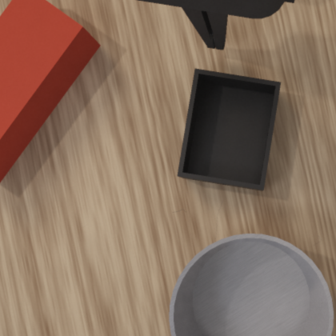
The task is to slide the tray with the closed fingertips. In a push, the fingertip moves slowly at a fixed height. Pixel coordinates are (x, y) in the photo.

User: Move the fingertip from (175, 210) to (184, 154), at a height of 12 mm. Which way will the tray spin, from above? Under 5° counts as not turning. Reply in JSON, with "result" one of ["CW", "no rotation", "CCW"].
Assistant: {"result": "CW"}
